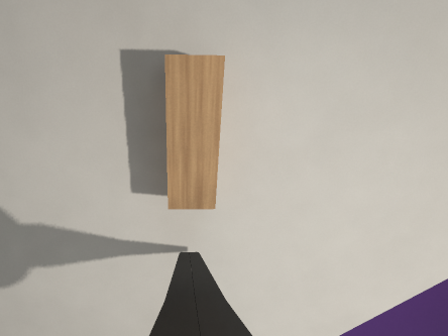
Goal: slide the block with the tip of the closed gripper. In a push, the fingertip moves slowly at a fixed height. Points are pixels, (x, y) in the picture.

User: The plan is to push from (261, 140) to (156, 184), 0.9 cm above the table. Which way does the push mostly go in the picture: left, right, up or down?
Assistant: left

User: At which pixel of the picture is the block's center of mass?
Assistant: (191, 138)

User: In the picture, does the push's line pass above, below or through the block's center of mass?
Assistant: Below it

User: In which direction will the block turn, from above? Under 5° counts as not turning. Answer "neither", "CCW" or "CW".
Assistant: CW
